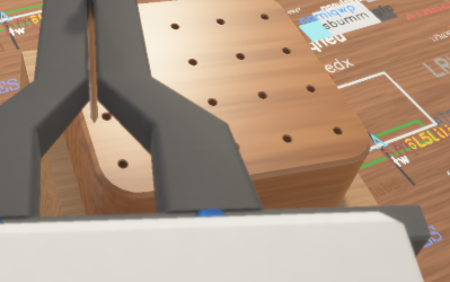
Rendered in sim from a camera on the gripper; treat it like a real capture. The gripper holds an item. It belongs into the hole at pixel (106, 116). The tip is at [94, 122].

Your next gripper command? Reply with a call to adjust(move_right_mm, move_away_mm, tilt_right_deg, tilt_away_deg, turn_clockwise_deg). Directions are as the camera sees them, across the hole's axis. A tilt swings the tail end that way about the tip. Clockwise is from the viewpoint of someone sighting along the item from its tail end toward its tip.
adjust(3.0, 5.6, 6, 7, 0)
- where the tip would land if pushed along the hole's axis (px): [93, 129]
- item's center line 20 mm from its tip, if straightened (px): [102, 72]
